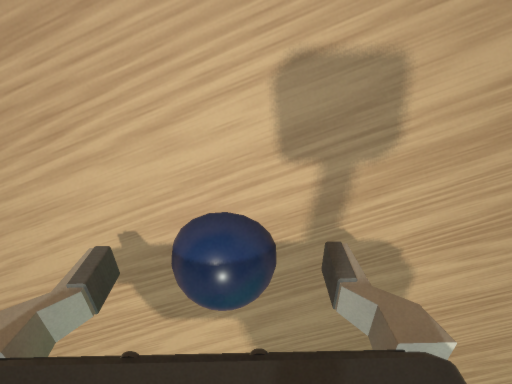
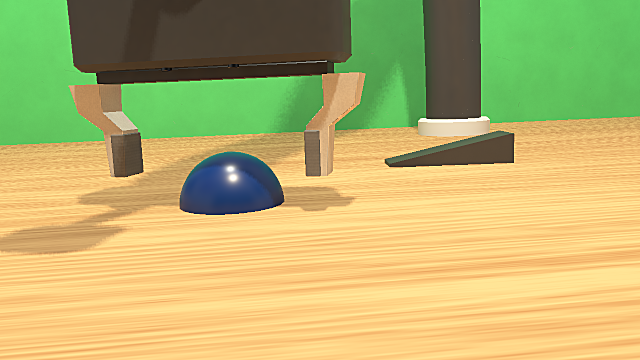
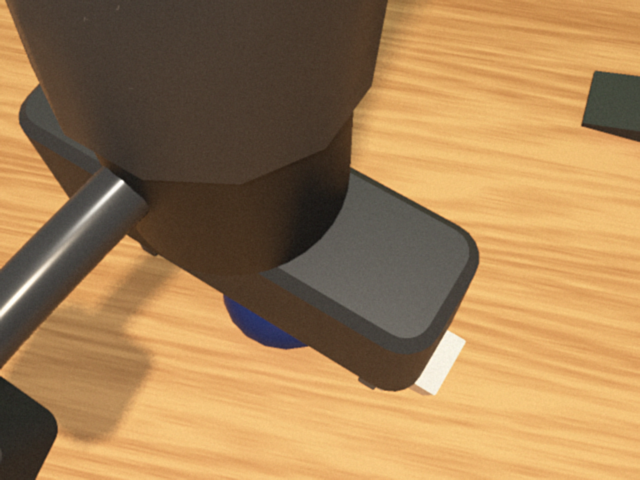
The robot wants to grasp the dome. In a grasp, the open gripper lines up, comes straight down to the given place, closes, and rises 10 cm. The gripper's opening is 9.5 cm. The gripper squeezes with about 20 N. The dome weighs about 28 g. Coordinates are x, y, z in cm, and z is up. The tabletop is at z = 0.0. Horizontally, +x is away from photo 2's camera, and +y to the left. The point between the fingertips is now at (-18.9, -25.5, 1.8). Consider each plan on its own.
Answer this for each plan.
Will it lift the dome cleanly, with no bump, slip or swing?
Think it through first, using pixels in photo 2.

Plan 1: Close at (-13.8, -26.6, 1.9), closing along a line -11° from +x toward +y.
Open fingertips: (224, 170) and (273, 151)
Their height above the table: 1.9 cm
Way in: a finger hits the dome at (219, 159).
Answer: No

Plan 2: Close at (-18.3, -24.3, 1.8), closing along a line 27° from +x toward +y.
Open fingertips: (177, 164) and (226, 184)
Their height above the table: 1.8 cm
Way in: clear.
The fingers overlap it by 0.8 cm from their tips.
They meet a corner or a slope.
That's too steep for friction to hold.
Answer: No
